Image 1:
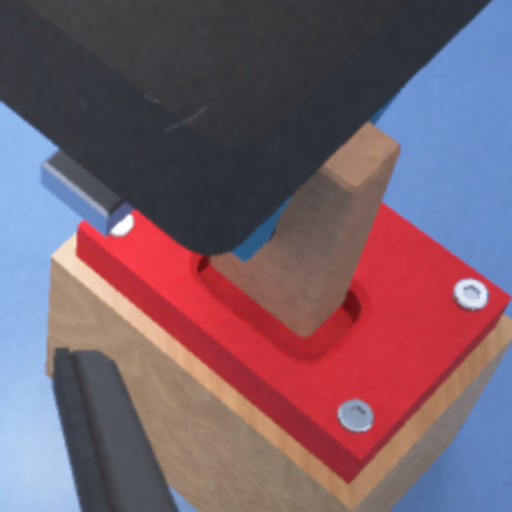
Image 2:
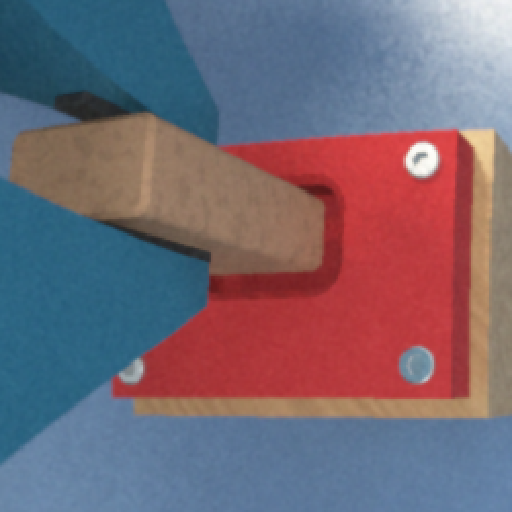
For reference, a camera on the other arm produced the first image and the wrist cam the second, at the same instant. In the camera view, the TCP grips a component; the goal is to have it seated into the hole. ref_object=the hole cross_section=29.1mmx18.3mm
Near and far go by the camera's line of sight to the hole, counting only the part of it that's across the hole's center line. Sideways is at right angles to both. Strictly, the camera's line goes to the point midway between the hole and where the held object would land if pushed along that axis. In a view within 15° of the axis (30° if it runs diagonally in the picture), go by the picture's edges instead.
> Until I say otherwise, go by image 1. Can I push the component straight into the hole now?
Yes. It's lined up and straight, so slide it straight in.
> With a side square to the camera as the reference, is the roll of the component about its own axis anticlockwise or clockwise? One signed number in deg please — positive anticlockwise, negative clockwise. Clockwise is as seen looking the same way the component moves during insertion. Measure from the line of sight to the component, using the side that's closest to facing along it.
-24.5
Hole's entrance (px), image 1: (279, 284)
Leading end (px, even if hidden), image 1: (275, 280)
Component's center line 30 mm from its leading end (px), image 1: (298, 203)
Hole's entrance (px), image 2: (259, 237)
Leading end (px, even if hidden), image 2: (264, 237)
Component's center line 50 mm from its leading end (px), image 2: (98, 179)
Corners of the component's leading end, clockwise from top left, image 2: (212, 209), (322, 202), (319, 267), (209, 272)
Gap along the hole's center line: 0 mm
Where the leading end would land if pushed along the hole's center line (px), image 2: (264, 237)
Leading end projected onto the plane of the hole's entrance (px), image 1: (275, 281)
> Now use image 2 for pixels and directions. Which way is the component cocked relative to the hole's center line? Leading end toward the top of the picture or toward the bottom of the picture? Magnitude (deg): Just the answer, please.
Down, 0.1°
